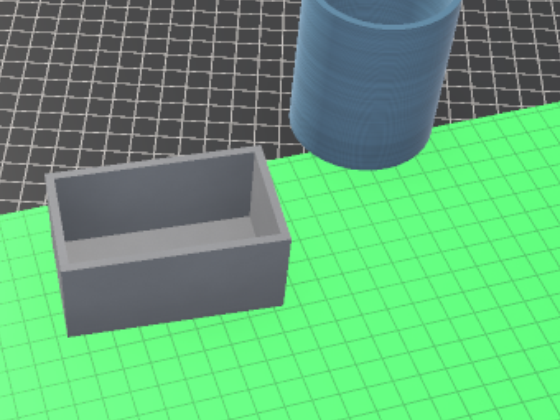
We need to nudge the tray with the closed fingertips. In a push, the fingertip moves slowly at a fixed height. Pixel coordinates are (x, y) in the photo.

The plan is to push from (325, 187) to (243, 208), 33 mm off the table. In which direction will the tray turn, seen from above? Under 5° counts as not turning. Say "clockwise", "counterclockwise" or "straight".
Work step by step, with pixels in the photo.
In the photo, it goes mostly left.
The center of mass is at (165, 246). Projected to the push's height, it's at (165, 228).
The push's line passes through the center of mass.
Pushing left, through the center of mass, slides it with almost no turn.
Answer: straight
